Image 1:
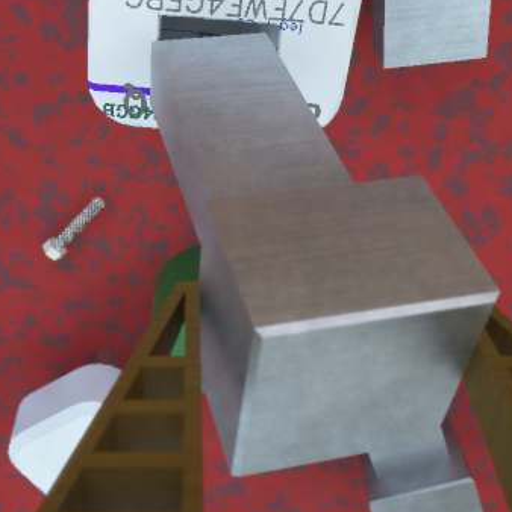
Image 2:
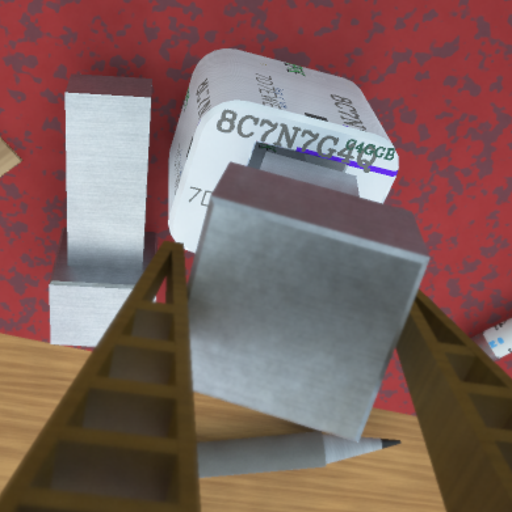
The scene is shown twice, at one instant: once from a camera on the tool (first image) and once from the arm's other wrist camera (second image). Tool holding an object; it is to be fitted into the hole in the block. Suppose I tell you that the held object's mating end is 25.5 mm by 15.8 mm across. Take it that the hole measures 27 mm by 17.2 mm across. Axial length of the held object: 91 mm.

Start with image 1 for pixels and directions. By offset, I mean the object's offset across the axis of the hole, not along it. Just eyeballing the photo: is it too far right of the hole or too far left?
It's too far left.
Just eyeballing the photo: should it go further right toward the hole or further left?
It should go further right.
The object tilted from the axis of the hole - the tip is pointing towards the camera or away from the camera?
Towards
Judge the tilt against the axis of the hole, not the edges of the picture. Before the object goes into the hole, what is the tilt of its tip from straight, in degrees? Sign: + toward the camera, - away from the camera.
+13°
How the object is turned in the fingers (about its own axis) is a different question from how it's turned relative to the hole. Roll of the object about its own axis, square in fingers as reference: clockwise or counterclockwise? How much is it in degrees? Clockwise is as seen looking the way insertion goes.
Clockwise, 3°
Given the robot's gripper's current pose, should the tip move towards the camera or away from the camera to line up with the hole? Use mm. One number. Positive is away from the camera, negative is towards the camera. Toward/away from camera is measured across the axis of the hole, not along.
-0.2
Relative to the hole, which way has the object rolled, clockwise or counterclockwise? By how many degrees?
Counterclockwise, 3°
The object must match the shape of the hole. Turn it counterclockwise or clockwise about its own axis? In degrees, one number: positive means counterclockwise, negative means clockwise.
-3
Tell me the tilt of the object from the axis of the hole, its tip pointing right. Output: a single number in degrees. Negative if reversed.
-13
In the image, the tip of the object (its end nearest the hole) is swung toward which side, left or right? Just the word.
left
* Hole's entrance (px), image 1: [216, 58]
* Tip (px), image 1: [207, 68]
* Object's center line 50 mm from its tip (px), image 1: [275, 215]
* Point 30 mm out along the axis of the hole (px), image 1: [220, 110]
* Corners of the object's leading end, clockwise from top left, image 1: [151, 41], [265, 32], [258, 94], [150, 104]
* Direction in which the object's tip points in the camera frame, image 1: [-0.23, -0.69, 0.69]
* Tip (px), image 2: [302, 189]
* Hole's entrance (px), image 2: [291, 179]
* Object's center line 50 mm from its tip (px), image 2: [296, 247]
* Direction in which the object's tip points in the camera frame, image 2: [0.19, -0.31, 0.93]
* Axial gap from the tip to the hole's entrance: 6.0 mm
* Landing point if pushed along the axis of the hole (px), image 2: [299, 179]
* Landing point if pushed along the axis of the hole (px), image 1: [206, 59]
